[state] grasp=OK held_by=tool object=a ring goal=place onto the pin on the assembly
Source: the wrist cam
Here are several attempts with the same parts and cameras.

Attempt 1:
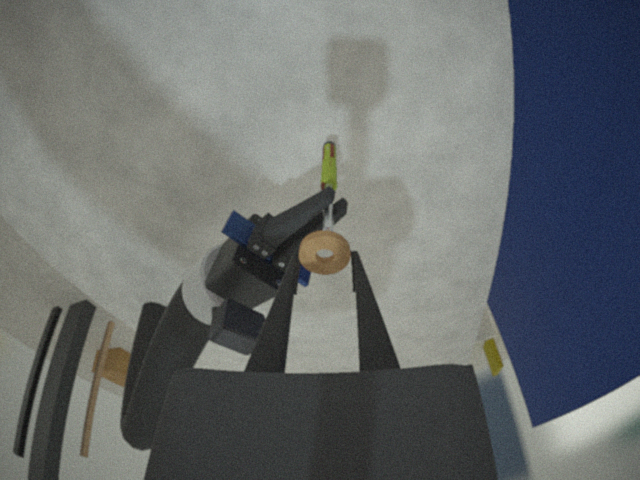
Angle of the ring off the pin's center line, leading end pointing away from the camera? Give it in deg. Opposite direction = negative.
0
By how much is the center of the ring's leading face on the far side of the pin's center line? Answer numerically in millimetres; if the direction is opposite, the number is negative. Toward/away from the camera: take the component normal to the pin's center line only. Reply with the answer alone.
-1
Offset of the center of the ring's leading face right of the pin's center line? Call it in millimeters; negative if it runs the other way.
-2
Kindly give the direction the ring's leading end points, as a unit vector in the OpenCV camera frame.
[0.03, -0.62, 0.78]

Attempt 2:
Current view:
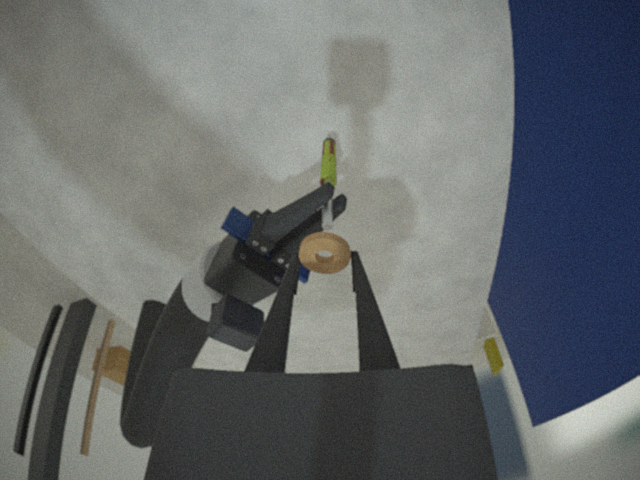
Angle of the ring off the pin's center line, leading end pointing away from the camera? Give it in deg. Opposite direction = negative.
-5
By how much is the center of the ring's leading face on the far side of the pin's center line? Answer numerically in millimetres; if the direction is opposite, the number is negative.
2
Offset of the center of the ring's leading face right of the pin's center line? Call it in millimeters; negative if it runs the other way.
-1
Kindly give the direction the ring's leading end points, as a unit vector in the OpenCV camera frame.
[0.09, -0.69, 0.72]

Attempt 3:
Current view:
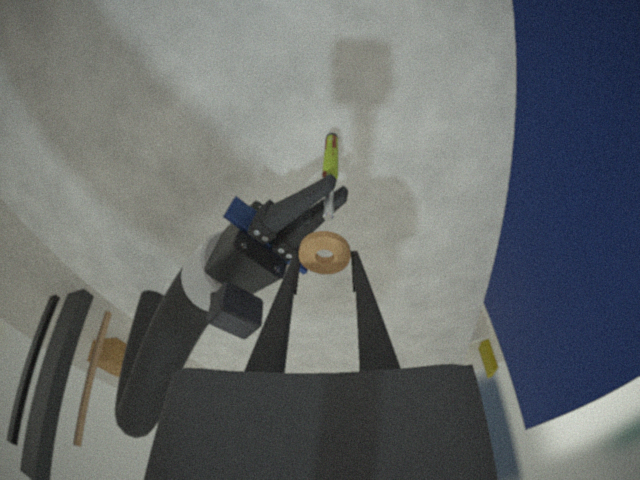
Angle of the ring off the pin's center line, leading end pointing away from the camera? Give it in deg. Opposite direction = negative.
-1
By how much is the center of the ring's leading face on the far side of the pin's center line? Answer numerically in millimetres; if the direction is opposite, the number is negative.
4
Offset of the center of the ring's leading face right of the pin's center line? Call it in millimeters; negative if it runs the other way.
-1
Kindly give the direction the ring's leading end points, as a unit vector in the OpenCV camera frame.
[0.08, -0.64, 0.76]

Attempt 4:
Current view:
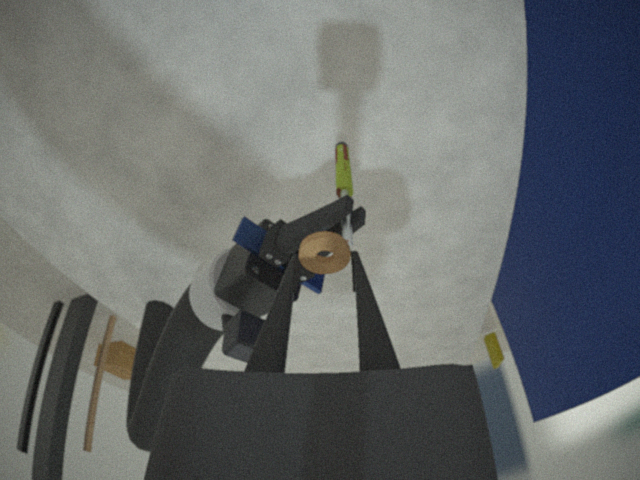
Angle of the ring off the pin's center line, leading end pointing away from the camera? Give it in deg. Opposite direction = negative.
-2
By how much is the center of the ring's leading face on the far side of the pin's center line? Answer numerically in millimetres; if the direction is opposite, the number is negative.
-2
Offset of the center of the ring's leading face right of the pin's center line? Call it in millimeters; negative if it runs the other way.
-13
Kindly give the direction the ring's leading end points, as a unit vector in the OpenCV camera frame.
[0.03, -0.68, 0.74]

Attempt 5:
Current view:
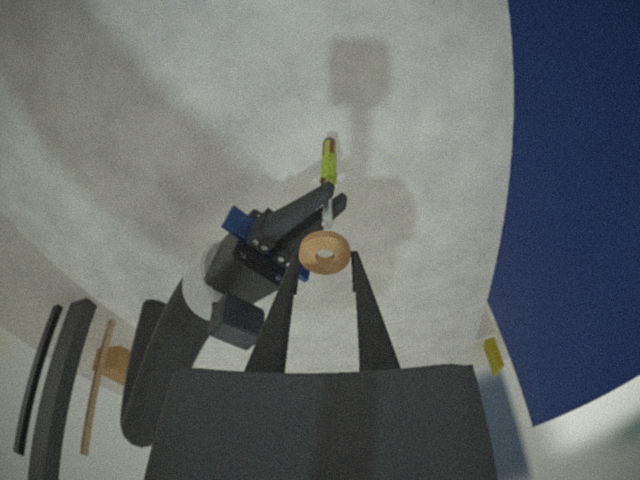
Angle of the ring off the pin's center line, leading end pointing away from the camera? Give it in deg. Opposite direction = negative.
0
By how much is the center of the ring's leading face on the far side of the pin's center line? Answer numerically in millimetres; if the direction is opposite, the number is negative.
2
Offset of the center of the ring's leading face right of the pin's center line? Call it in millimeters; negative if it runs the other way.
-1
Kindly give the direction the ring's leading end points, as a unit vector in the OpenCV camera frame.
[0.04, -0.63, 0.78]

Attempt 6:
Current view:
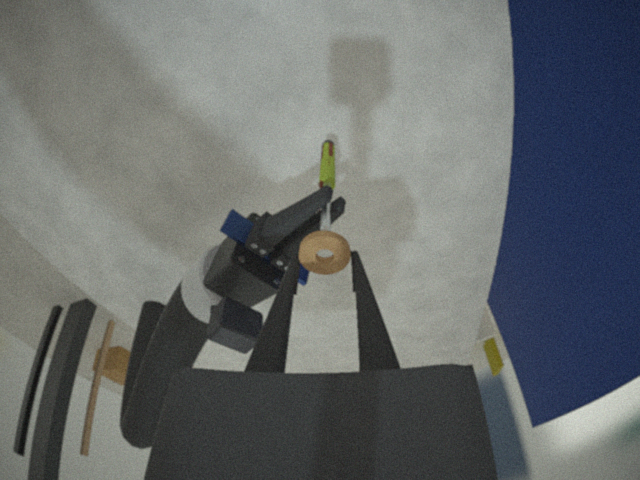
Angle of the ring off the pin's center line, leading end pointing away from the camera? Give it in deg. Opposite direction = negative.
0
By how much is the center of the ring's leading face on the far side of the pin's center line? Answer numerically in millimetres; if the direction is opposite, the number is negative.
0
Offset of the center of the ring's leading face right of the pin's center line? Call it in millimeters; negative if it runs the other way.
0
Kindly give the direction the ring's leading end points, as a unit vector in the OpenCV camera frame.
[0.04, -0.63, 0.78]

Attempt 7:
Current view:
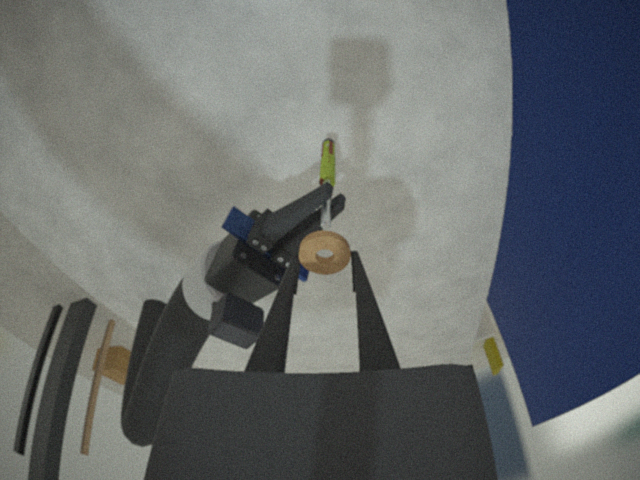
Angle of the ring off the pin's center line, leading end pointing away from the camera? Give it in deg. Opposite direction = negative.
0
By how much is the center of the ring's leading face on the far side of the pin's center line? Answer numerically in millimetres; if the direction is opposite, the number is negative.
0
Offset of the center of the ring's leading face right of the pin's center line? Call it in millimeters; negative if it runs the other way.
0
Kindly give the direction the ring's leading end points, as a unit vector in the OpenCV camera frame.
[0.04, -0.63, 0.78]

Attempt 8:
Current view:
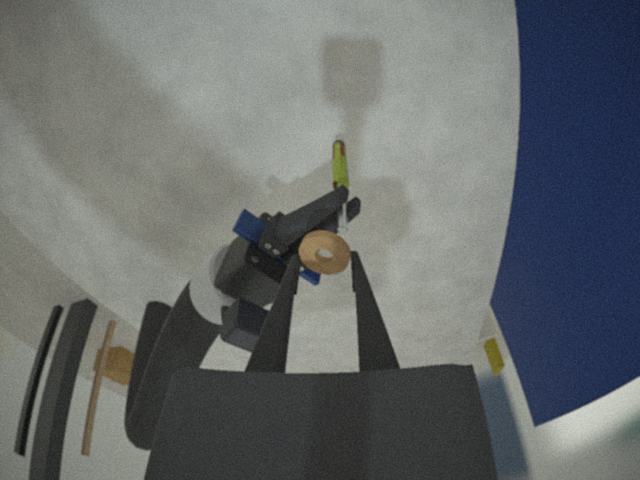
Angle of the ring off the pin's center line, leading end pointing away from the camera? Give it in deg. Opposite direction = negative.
-1
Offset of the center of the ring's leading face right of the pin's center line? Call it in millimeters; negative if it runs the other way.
-10
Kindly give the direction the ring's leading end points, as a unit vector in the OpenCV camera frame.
[0.24, -0.63, 0.74]
